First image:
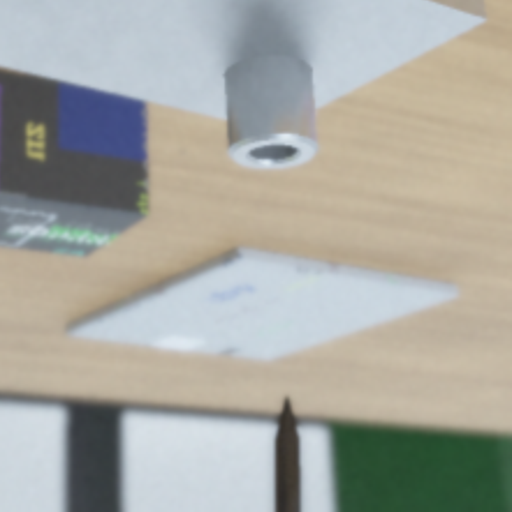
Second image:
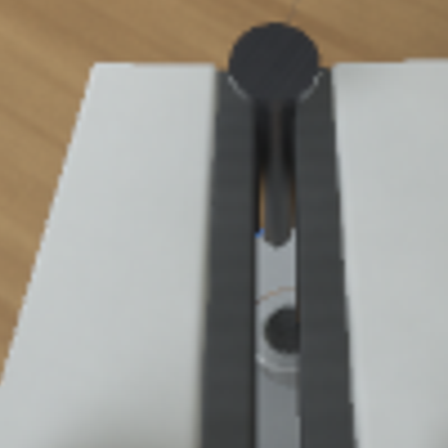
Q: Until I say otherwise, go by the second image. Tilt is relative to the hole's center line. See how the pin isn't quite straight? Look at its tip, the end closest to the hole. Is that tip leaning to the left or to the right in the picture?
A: Left
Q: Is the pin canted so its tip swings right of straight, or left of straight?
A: Left
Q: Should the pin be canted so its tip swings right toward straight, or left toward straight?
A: Right
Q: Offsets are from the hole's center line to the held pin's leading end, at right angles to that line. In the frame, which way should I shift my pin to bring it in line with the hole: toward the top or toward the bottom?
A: bottom
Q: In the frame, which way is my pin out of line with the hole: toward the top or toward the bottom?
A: top
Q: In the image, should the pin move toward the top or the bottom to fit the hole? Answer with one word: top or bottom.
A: bottom
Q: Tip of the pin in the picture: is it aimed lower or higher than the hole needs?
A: lower
